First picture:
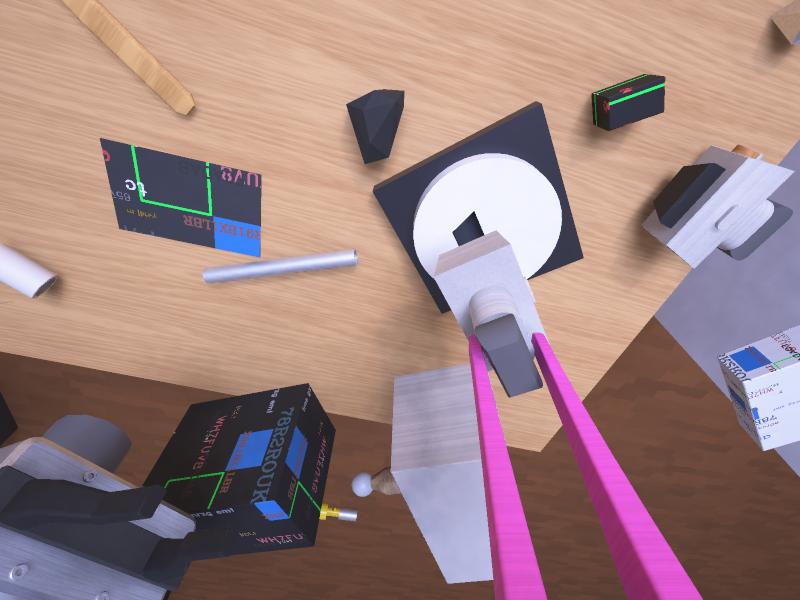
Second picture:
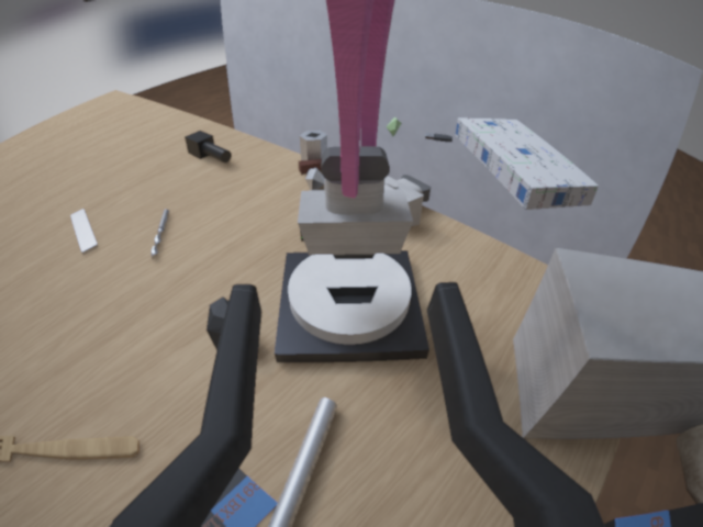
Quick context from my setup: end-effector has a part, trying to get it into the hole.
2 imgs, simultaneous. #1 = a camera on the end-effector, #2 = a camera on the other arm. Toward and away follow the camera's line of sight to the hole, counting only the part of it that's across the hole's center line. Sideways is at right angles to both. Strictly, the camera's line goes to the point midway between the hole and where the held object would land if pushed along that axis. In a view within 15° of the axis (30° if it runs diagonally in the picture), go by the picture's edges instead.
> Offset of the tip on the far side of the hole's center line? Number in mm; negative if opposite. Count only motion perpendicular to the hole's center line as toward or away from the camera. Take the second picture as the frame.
+0.1
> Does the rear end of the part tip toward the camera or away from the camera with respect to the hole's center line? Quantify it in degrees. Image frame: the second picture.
0°
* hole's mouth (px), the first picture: (472, 242)
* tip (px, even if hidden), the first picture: (483, 275)
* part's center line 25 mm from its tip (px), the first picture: (493, 305)
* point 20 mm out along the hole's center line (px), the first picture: (477, 259)
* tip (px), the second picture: (353, 251)
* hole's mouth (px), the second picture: (352, 295)
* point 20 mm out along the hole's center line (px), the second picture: (353, 272)
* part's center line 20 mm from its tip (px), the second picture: (353, 223)
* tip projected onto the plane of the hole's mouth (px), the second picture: (352, 294)
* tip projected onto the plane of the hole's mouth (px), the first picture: (472, 242)
